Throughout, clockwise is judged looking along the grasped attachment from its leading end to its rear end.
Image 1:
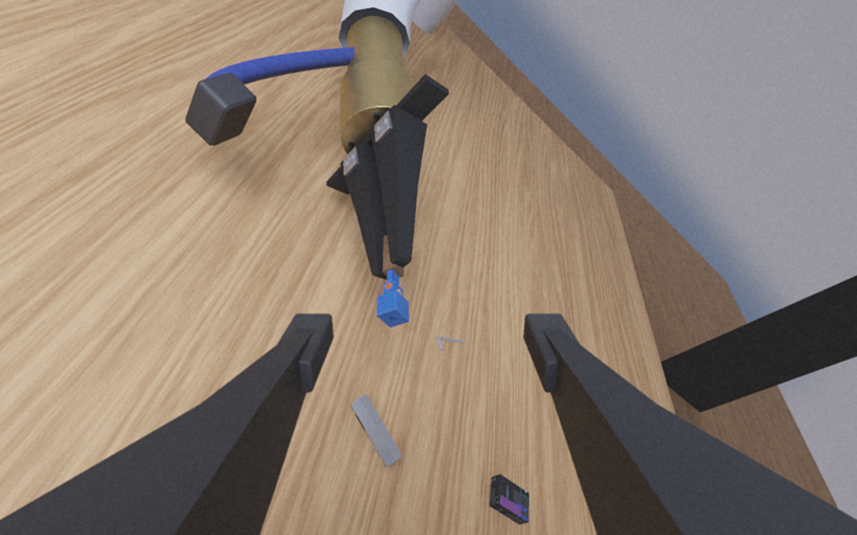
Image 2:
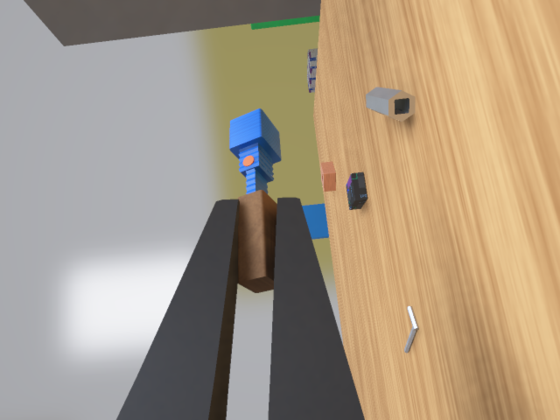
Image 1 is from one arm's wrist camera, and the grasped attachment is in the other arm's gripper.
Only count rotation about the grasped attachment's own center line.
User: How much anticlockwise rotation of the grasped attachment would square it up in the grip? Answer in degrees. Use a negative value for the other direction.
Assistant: 21.9
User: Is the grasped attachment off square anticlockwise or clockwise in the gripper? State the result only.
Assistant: Clockwise
